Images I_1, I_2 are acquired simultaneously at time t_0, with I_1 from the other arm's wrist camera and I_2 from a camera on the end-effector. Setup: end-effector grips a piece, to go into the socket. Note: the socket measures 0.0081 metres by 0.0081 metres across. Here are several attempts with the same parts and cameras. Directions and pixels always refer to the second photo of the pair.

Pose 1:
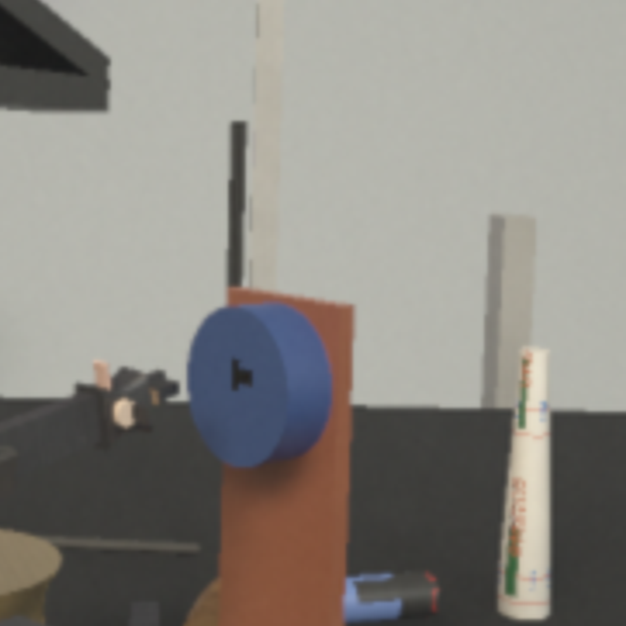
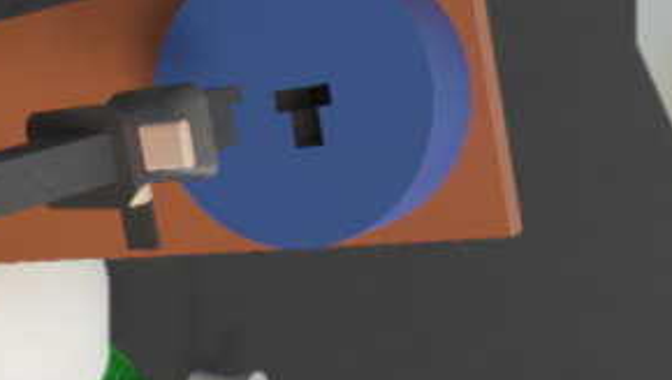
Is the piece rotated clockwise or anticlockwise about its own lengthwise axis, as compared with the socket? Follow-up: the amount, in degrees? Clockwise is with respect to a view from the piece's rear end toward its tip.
Clockwise, 2 degrees

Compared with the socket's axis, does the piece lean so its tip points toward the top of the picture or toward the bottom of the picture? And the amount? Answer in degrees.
Up, 5 degrees

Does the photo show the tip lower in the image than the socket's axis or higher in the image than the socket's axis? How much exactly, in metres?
Higher, 0.0016 m

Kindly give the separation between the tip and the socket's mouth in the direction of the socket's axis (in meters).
0.0207 m

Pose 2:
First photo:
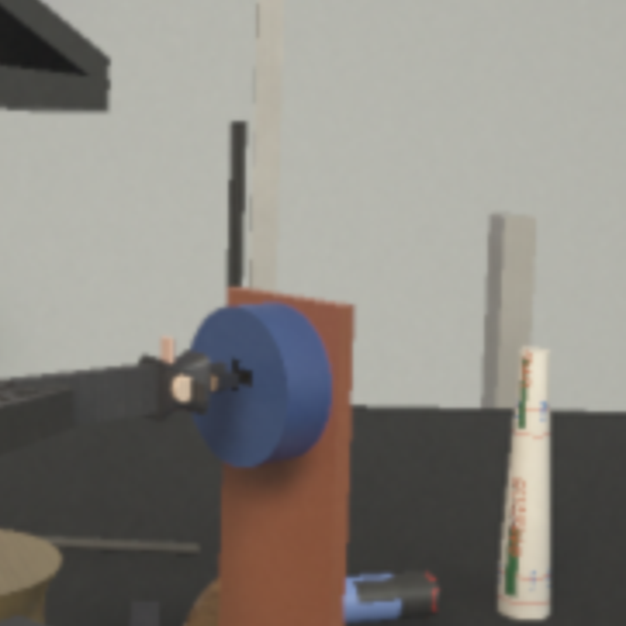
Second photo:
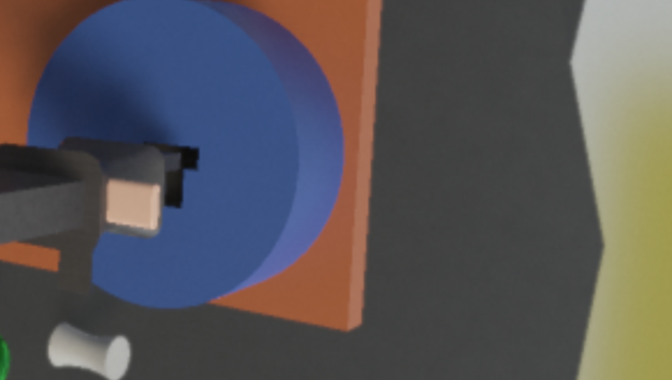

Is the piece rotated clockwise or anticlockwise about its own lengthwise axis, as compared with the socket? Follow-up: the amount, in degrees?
0 degrees

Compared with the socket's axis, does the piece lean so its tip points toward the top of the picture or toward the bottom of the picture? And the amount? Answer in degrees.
0 degrees

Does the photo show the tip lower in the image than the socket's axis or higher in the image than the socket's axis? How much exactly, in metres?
0.0000 m

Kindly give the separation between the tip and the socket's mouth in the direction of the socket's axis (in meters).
0.0035 m

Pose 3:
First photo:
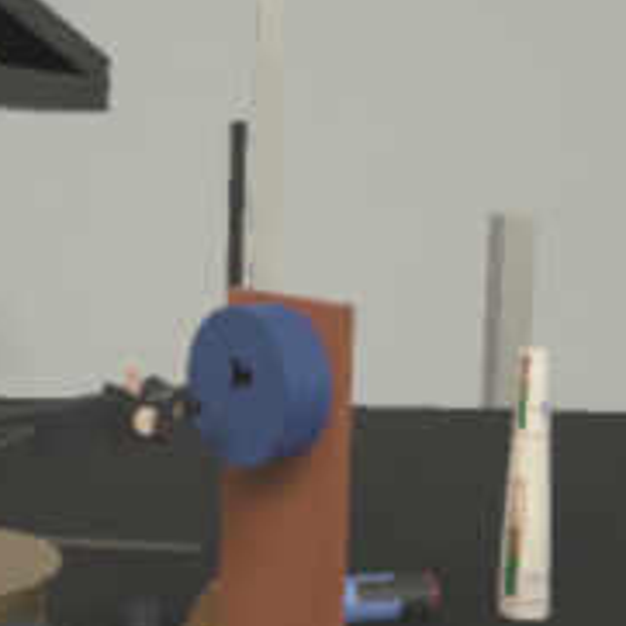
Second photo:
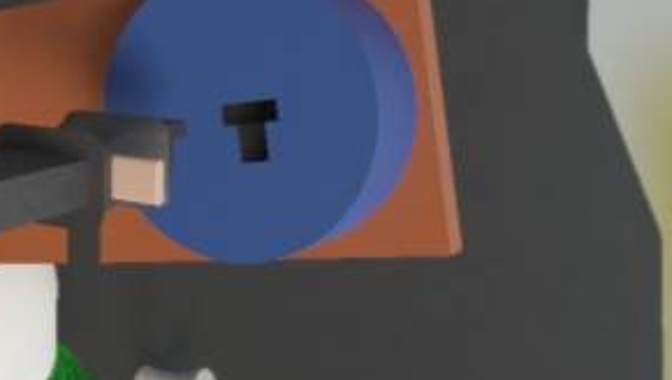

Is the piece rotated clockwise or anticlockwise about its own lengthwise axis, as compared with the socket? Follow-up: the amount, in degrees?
Clockwise, 10 degrees

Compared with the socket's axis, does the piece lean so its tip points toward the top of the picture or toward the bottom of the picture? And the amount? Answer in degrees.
Up, 3 degrees

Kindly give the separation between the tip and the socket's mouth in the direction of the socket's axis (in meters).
0.0147 m

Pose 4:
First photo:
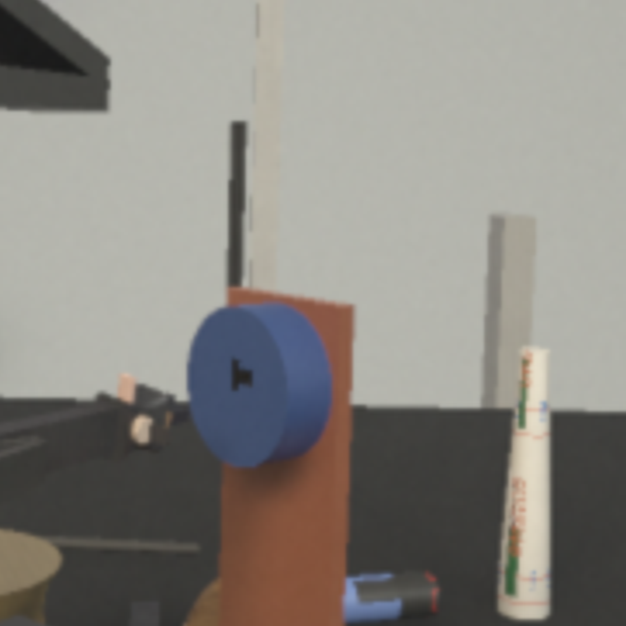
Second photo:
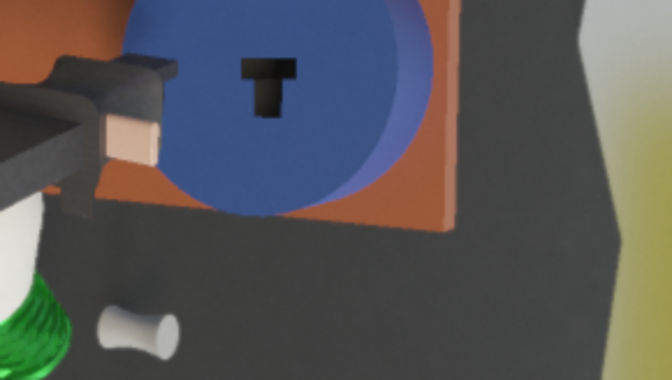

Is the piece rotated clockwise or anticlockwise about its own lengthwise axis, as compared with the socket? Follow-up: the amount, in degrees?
Clockwise, 8 degrees

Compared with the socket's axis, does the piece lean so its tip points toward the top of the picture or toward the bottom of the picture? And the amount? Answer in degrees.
Up, 13 degrees

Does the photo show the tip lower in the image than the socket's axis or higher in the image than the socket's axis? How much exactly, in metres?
Higher, 0.0011 m

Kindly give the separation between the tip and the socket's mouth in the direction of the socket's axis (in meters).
0.0187 m

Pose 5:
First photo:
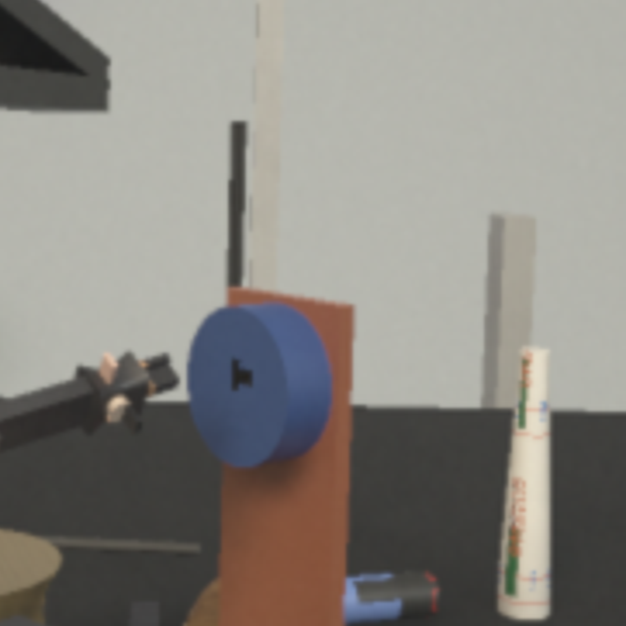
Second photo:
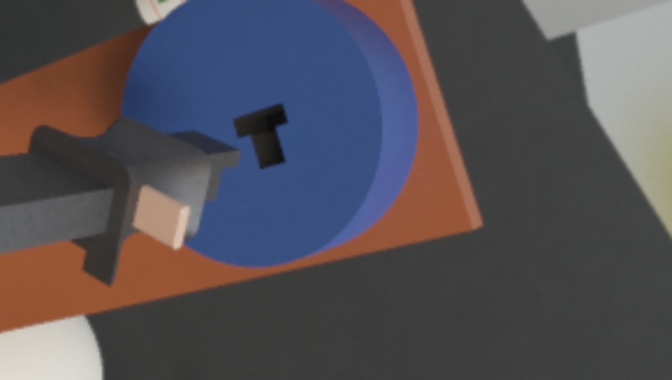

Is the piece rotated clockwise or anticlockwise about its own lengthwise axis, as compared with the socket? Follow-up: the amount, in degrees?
Clockwise, 35 degrees

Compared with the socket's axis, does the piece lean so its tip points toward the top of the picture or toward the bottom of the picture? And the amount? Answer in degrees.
0 degrees

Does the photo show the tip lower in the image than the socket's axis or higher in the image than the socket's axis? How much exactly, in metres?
Lower, 0.0027 m

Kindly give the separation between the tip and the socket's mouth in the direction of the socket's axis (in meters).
0.0240 m

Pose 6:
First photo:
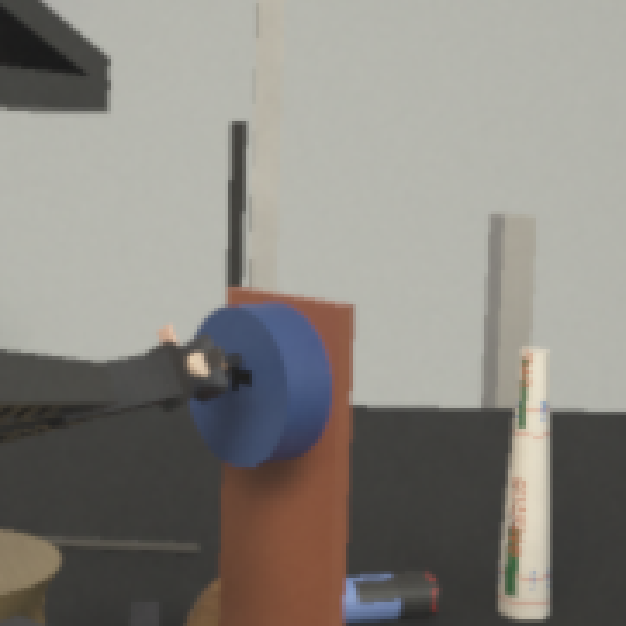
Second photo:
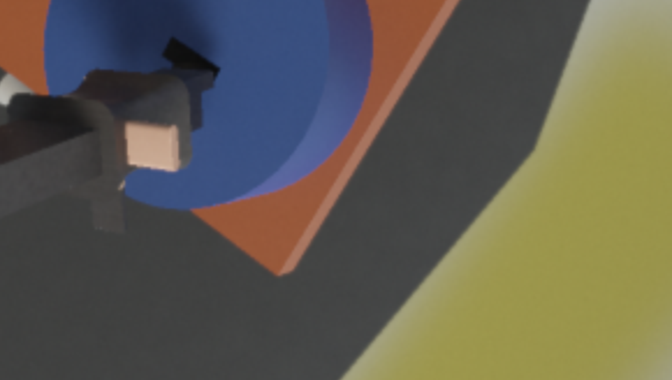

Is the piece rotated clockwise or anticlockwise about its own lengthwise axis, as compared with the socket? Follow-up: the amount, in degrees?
Anticlockwise, 28 degrees

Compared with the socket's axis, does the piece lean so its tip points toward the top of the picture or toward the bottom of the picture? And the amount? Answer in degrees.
Up, 10 degrees

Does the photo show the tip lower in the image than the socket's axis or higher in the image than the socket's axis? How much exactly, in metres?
Lower, 0.0023 m

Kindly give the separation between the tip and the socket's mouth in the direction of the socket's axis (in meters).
0.0033 m
